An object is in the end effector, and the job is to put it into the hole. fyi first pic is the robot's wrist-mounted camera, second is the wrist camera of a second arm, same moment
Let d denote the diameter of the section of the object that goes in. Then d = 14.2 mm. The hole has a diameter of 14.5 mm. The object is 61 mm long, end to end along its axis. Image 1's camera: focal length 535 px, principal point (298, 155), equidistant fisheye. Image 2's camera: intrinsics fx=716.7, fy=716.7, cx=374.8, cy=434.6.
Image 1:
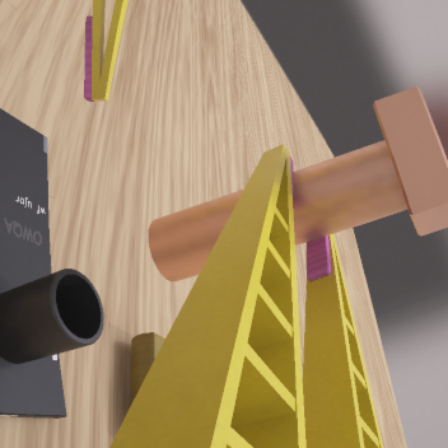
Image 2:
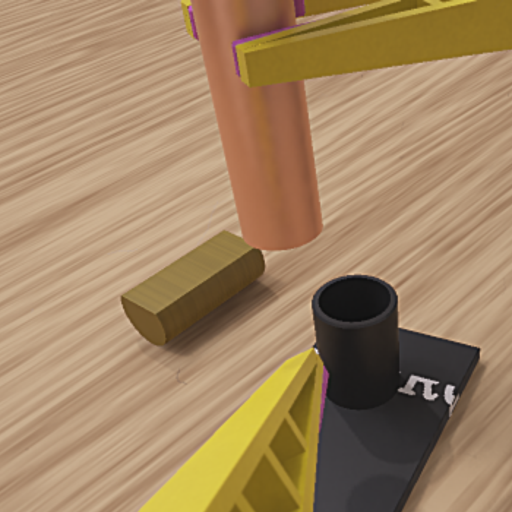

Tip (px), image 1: (166, 250)
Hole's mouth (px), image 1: (79, 306)
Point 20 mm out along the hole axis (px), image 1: (152, 280)
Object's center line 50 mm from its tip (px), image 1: (390, 176)
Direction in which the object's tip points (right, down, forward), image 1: [-0.93, 0.33, 0.18]
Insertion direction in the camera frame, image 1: [-0.91, 0.37, 0.20]
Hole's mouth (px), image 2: (354, 299)
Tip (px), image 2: (282, 229)
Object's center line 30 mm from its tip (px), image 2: (249, 41)
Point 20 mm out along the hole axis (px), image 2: (347, 207)
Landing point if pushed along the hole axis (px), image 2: (296, 316)
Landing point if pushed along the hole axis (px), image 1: (99, 275)

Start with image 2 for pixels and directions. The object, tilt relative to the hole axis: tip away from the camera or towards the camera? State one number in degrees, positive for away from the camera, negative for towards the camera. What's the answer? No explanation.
-3

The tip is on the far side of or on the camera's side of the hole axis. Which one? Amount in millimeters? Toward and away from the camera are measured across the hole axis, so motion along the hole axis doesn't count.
Camera's side, 3.5 mm

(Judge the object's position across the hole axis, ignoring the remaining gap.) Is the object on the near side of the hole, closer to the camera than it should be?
Yes

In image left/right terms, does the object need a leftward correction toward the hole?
No

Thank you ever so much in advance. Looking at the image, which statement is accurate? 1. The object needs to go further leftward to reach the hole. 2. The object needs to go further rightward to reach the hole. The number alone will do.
2

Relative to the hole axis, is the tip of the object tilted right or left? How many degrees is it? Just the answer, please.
Right, 1°
